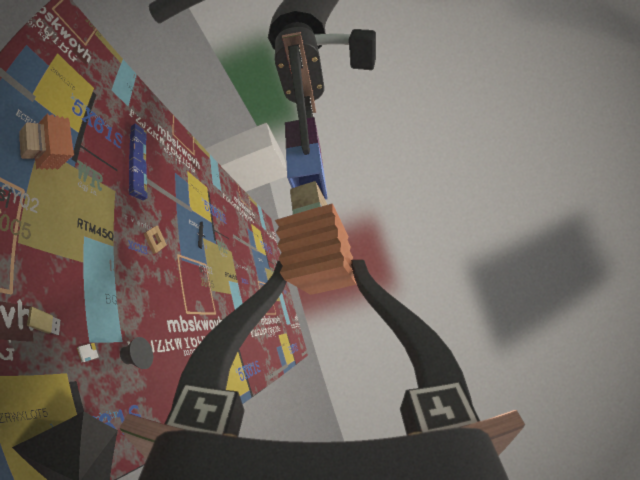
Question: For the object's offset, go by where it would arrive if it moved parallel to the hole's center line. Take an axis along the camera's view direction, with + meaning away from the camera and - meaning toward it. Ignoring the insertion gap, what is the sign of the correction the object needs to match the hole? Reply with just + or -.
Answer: +

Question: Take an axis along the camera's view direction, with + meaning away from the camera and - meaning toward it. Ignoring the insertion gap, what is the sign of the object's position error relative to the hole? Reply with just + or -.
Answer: -

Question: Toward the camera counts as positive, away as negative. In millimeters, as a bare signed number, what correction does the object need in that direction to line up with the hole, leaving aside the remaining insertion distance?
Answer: -8.4

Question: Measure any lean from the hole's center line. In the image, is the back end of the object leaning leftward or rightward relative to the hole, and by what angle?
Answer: Rightward, 3°

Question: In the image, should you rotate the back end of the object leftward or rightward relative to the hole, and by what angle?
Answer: Leftward, 3°

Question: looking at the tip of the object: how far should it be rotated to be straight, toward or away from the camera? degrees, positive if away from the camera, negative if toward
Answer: -3°

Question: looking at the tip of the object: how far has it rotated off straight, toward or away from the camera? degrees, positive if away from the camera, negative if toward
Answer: +3°

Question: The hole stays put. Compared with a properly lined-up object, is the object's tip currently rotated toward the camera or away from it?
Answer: The tip is rotated 3° away from the camera.

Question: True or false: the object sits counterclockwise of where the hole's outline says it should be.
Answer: True.

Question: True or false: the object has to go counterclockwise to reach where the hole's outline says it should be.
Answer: False.

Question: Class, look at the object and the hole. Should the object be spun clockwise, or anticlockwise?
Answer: clockwise

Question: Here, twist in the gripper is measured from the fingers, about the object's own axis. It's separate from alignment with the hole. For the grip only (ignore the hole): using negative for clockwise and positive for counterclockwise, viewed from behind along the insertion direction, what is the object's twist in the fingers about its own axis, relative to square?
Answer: 15°

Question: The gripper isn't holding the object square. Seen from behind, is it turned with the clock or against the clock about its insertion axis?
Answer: It's turned against the clock.

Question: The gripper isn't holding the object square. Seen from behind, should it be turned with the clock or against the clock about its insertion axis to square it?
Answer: It should be turned with the clock.
